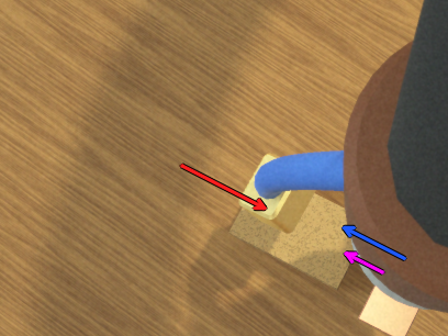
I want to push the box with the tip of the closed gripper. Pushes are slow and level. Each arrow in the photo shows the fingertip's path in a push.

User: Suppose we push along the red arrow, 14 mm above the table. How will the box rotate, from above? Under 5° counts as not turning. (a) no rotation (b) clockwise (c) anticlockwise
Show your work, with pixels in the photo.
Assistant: The push goes from (182, 165) to (264, 208).
In the photo, it goes mostly right.
The center of mass is at (301, 230).
The push's line passes through the center of mass.
Pushing right, through the center of mass, slides it with almost no turn.
Answer: a
